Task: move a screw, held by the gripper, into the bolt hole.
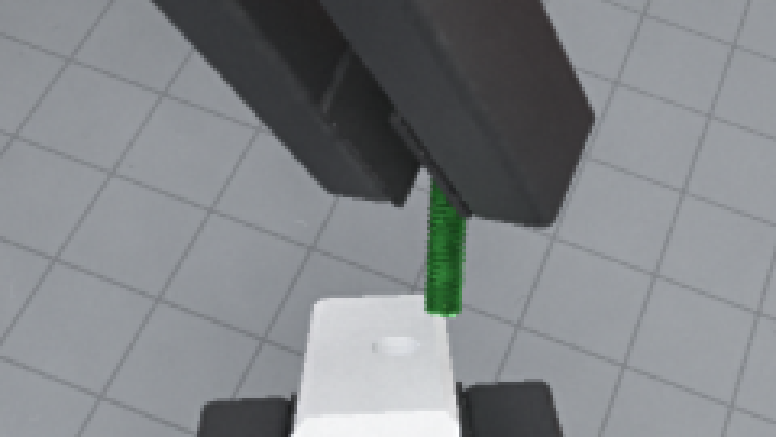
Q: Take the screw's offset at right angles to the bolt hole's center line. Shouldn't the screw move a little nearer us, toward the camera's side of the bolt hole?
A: Yes
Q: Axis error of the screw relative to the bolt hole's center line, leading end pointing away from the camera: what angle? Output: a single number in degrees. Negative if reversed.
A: -4
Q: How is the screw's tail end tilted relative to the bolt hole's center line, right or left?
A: right
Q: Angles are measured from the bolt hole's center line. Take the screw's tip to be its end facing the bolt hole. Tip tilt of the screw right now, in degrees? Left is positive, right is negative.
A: +5°
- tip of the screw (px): [442, 310]
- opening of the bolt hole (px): [395, 346]
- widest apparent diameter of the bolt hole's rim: 49 px
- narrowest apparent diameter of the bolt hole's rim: 20 px
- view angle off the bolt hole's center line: 66 deg
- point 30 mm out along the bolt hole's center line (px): [384, 139]
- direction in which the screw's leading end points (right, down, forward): [-0.06, 0.94, 0.32]
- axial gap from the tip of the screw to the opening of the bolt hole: 2.3 mm
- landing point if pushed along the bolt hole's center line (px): [442, 324]
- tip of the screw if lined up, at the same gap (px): [394, 331]
